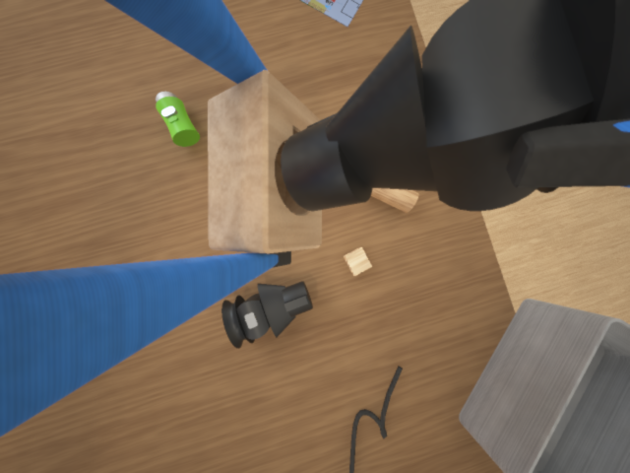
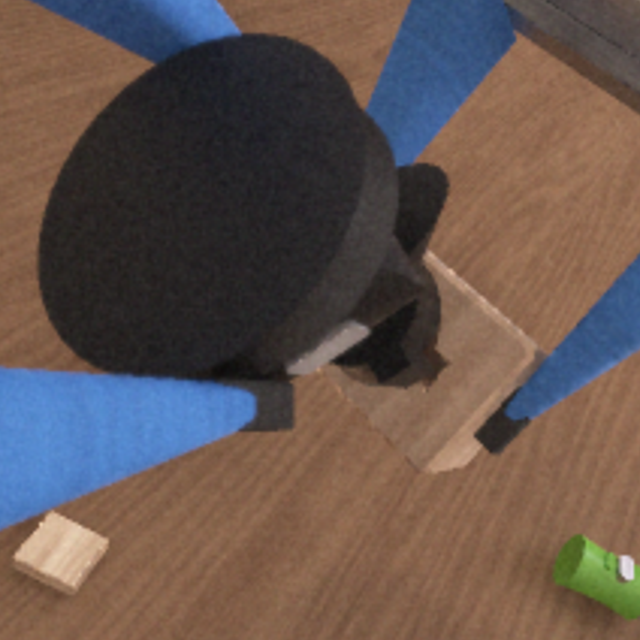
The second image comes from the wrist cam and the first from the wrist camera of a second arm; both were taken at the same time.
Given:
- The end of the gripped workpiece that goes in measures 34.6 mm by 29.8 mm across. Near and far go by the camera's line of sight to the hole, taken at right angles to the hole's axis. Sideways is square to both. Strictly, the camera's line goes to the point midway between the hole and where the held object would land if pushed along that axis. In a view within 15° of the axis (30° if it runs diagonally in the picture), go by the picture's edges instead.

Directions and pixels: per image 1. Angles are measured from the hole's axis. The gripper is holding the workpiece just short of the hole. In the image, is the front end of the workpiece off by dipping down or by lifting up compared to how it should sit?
down
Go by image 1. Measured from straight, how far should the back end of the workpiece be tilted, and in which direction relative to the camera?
1.5°, away from the camera
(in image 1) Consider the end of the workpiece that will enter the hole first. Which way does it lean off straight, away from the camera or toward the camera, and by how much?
Away from the camera, 1.5°
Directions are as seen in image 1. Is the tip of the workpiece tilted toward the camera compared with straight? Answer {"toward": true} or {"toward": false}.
{"toward": false}
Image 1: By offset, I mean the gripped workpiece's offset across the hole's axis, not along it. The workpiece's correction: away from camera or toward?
Away from the camera.
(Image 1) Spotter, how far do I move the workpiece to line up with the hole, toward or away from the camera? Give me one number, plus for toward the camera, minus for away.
-3.0 mm
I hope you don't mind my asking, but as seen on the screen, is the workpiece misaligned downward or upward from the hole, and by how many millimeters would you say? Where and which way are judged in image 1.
Upward, 1.2 mm
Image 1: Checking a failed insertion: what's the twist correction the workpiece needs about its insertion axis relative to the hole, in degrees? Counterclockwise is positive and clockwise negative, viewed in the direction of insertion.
16.8°
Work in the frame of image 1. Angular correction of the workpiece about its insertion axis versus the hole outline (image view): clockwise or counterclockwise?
counterclockwise
